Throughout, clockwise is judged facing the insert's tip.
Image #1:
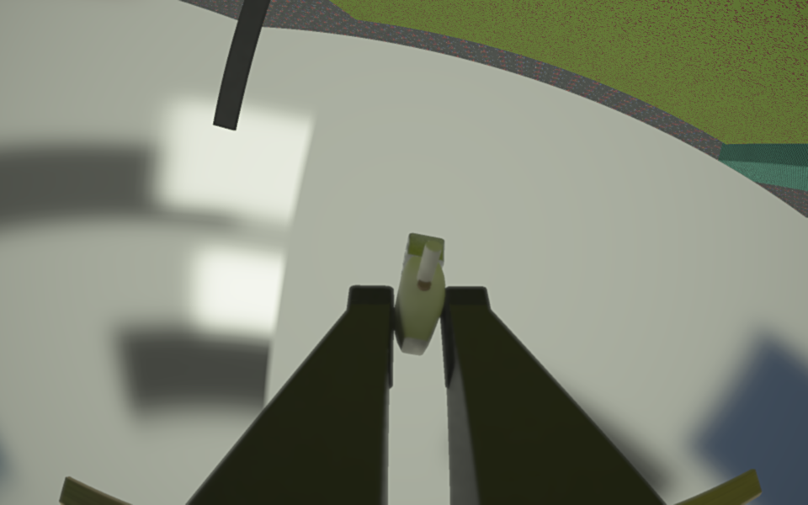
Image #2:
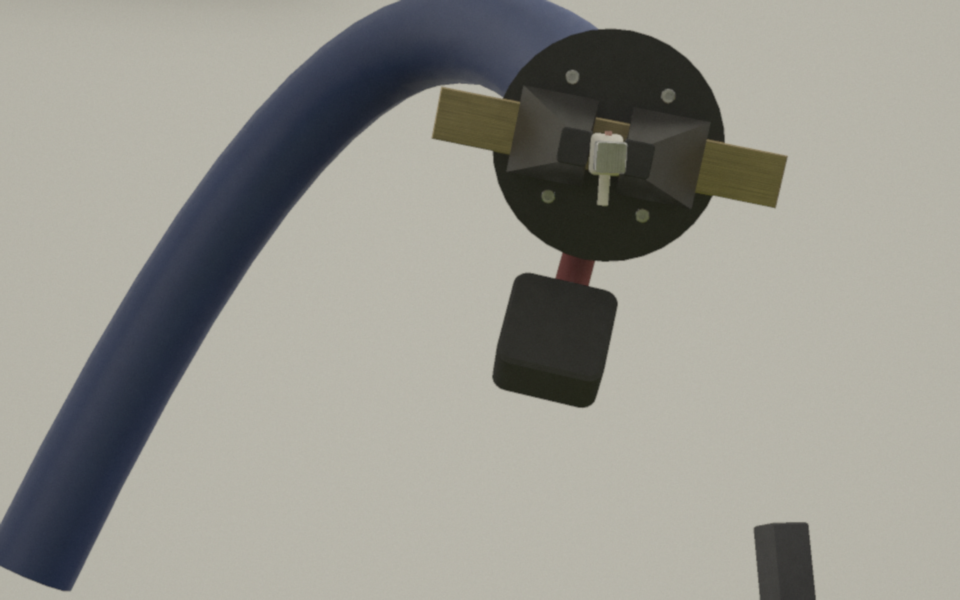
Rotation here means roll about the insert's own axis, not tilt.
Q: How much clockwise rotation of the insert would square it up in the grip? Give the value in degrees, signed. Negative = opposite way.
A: 8

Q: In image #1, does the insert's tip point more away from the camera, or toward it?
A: Away

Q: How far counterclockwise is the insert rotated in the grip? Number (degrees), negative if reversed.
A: 8
